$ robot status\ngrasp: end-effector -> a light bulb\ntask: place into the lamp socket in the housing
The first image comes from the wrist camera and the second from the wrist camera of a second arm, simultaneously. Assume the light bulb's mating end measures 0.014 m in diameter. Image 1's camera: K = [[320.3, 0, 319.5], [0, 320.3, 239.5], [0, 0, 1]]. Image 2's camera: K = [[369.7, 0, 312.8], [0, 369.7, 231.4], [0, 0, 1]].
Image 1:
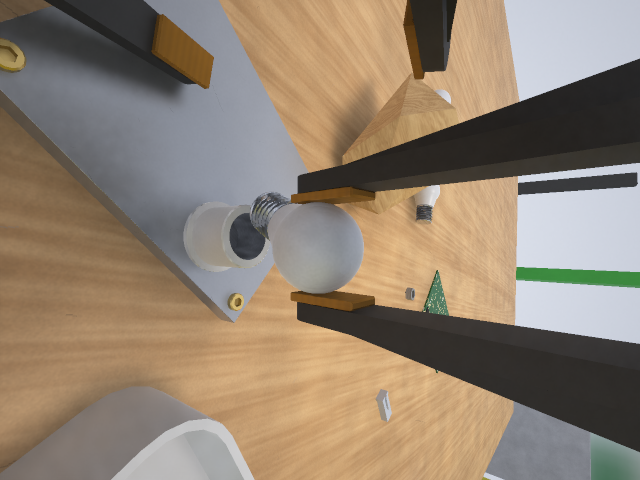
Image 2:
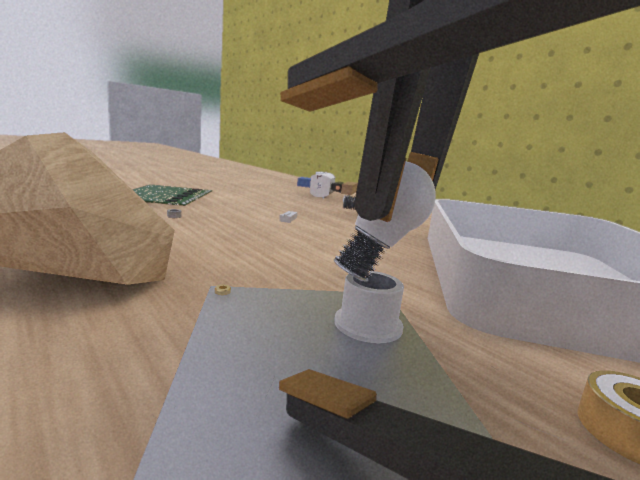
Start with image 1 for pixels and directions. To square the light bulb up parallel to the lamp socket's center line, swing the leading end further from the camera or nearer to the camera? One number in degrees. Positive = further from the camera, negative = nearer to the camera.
-19
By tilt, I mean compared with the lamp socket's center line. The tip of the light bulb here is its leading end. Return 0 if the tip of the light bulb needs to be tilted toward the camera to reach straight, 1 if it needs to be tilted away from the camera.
0
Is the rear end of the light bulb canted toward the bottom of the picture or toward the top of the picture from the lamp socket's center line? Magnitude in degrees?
21° down
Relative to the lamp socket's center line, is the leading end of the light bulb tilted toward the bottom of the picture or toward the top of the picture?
Up
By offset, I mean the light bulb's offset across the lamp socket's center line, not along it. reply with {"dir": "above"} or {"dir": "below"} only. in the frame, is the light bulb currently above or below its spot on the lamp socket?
{"dir": "above"}
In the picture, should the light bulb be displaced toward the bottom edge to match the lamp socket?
Yes
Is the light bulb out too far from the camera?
Yes
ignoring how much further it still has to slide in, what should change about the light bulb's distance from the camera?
make it closer
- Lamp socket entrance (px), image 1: [248, 236]
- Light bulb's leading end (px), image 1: [269, 211]
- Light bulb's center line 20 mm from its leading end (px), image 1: [300, 234]
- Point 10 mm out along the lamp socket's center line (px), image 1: [271, 236]
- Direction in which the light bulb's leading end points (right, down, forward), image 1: [-0.55, -0.38, 0.74]
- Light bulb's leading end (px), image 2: [349, 271]
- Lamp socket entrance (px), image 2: [374, 280]
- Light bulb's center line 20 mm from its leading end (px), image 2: [383, 220]
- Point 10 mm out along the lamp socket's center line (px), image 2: [378, 252]
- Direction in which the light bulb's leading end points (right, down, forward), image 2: [-0.53, 0.84, 0.09]
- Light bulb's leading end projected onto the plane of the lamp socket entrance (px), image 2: [348, 281]
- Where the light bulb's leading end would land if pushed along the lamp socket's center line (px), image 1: [261, 212]
